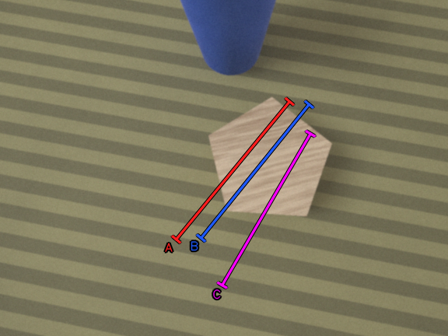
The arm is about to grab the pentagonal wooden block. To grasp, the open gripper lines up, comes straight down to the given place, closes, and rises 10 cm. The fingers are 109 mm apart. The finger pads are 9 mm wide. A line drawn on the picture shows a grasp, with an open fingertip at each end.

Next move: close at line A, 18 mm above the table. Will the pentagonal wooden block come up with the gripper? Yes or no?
Yes
